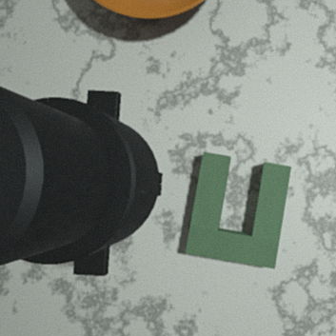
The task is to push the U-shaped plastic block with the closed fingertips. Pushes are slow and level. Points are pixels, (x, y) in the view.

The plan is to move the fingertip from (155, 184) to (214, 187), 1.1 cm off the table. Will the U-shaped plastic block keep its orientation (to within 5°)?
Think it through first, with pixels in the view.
In the view, it goes mostly right.
The center of mass is at (238, 214).
The push's line passes above the center of mass.
Pushing right, above the center of mass, turns it clockwise.
Answer: No
